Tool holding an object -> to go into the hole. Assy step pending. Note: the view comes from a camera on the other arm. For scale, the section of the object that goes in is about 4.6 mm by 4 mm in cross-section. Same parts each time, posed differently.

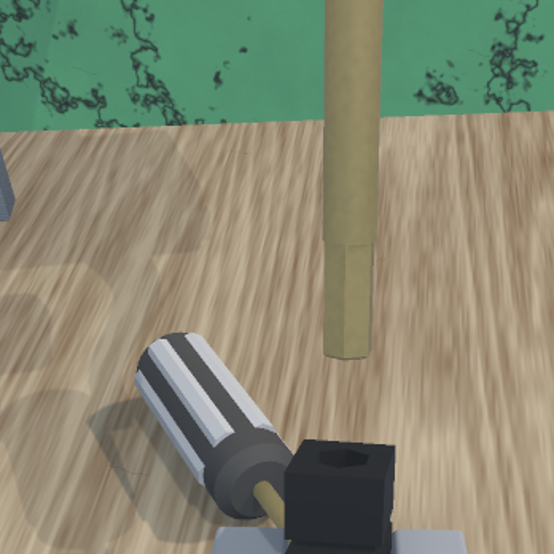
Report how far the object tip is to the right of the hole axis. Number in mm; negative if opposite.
+0.3
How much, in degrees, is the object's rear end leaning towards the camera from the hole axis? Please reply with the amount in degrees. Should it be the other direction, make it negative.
+1
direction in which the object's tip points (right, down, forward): [-0.02, 0.91, 0.41]

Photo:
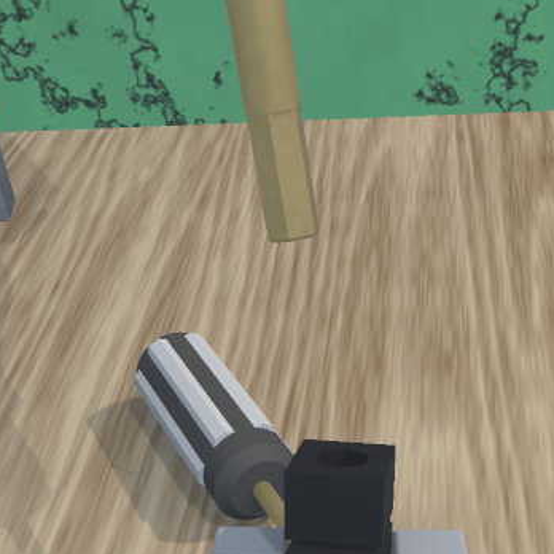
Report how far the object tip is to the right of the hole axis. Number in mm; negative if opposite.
-4.5
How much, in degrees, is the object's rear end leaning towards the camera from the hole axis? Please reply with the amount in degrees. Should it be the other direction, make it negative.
-1
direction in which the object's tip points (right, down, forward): [0.15, 0.91, 0.39]

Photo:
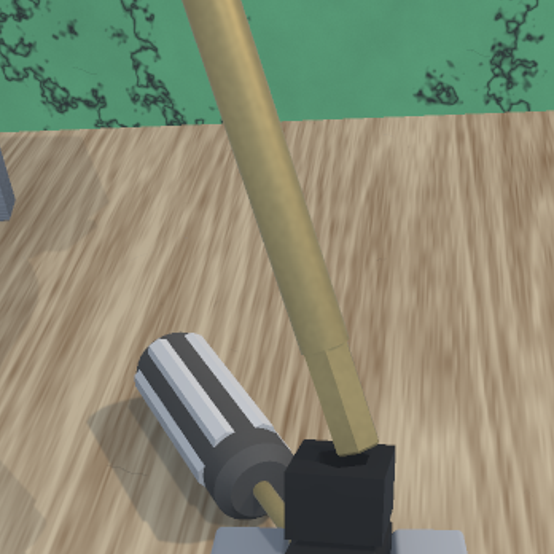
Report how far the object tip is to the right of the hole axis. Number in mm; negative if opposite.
+1.5
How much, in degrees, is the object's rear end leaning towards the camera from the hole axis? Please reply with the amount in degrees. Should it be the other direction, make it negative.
-4
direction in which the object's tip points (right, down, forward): [0.31, 0.90, 0.32]

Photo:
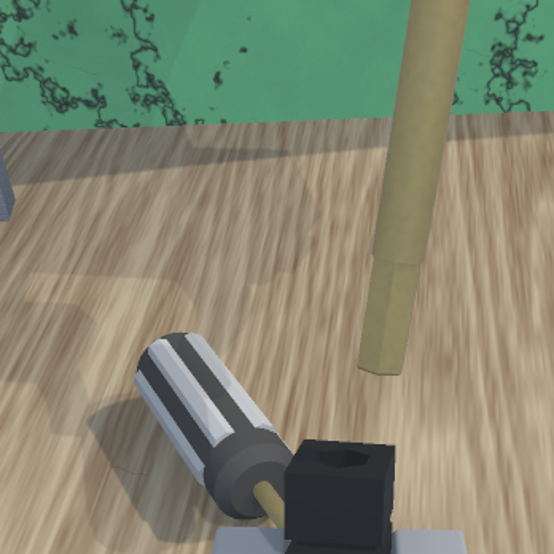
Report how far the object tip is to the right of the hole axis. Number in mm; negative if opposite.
+3.2
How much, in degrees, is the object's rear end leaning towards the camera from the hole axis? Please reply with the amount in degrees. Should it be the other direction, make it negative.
+1
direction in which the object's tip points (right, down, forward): [-0.15, 0.90, 0.41]

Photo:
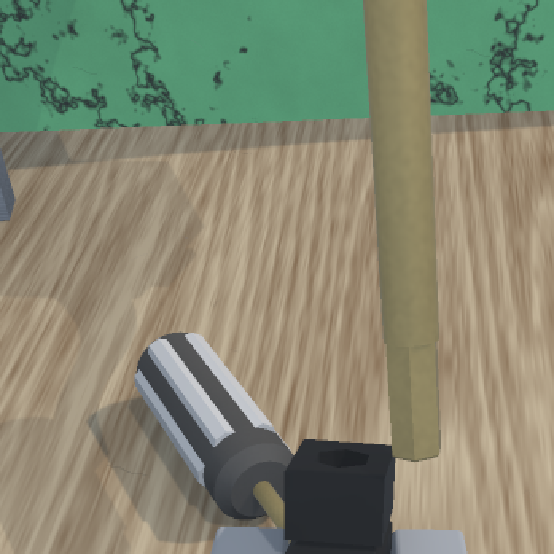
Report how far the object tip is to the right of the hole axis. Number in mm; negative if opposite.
+6.7
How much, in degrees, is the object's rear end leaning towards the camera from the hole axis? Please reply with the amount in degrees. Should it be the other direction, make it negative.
+1
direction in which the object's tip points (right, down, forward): [0.07, 0.91, 0.42]

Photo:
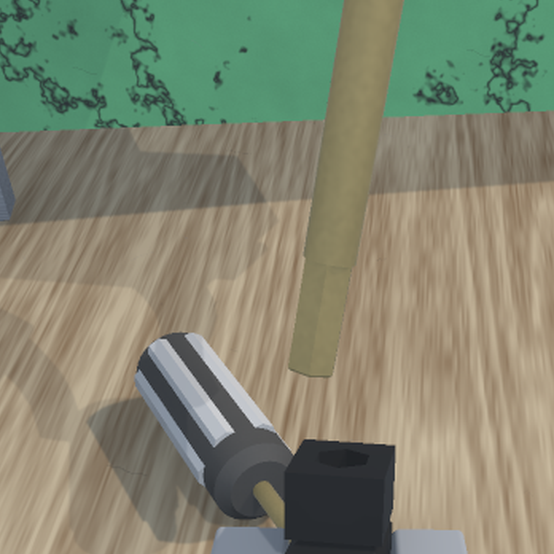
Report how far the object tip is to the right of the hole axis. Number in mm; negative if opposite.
-3.0
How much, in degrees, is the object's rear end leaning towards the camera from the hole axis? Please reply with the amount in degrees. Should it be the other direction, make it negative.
+2
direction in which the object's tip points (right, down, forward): [-0.18, 0.89, 0.42]

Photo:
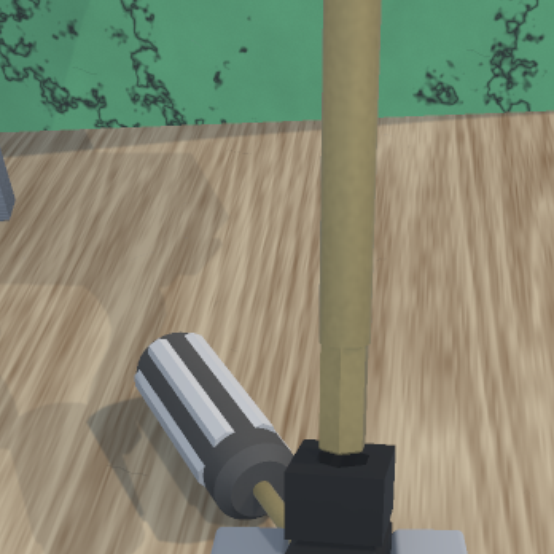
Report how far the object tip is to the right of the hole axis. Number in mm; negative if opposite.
0.0
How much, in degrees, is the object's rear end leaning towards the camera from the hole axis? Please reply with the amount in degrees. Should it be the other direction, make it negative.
0
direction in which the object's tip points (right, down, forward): [-0.03, 0.91, 0.40]

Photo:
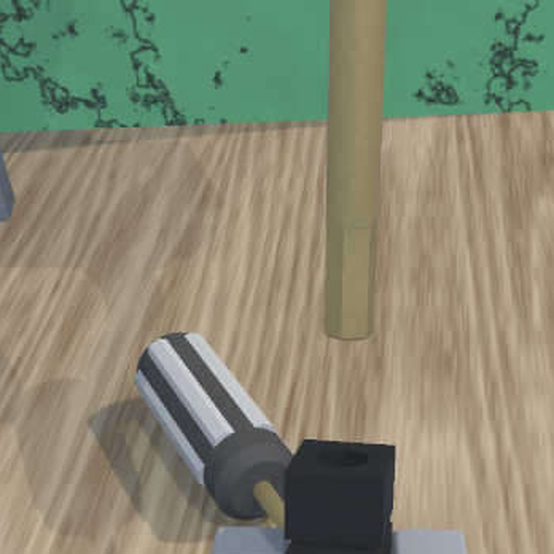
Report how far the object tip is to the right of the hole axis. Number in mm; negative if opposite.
+0.4
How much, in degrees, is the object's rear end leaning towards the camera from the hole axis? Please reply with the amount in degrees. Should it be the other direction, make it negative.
-1
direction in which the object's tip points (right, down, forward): [-0.03, 0.92, 0.39]
